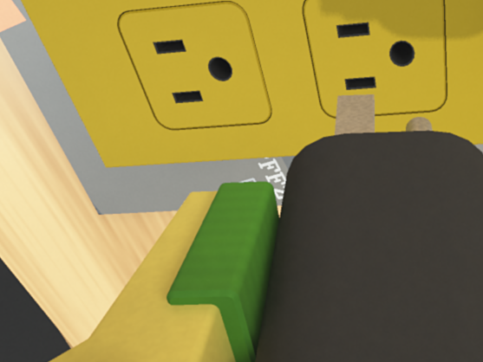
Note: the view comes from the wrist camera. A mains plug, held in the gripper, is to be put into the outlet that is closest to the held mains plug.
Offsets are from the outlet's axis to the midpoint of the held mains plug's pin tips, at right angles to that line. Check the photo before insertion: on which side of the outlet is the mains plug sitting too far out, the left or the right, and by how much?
The right, 4.6 mm

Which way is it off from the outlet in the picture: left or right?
Right

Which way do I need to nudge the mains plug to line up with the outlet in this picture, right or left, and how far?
Left, 4.6 mm

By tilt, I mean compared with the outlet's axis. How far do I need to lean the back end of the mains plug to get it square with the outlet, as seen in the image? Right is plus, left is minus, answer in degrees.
-6°

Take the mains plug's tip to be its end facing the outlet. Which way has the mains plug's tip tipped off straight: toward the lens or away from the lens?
Toward the lens, by 8°.

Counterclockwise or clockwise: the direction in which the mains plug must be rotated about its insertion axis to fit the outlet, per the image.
counterclockwise

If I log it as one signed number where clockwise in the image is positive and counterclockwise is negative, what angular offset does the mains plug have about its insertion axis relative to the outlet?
5°

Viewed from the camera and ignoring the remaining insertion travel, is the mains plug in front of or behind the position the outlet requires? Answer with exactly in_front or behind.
in_front

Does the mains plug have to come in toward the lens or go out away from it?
out

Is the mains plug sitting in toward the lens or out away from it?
in
